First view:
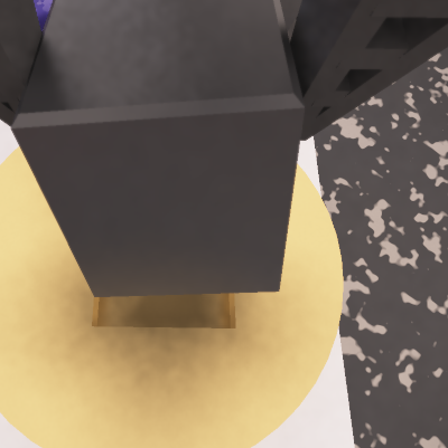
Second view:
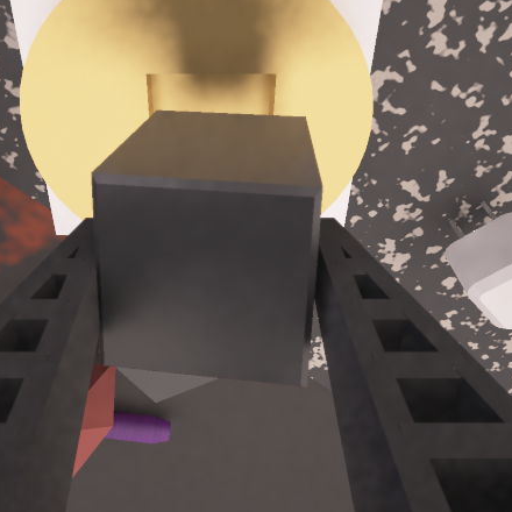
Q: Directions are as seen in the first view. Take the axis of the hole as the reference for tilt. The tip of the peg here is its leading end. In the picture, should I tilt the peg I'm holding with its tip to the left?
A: Yes
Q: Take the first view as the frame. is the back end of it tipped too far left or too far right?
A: left
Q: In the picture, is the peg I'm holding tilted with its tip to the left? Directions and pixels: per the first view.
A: No
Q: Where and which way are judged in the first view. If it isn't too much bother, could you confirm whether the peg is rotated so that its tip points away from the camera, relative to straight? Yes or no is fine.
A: No
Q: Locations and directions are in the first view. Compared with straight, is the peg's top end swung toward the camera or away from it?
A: The top end is swung away from the camera.
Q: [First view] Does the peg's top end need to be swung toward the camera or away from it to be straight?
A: The top end needs to be swung toward the camera.
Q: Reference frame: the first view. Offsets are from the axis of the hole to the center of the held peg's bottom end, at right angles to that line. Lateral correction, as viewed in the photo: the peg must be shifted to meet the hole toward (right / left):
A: Left
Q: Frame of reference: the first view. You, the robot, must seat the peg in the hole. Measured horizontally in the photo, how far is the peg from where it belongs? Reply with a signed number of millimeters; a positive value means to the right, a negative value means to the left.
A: +3.8 mm
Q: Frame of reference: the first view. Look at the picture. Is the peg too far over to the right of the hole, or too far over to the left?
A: right
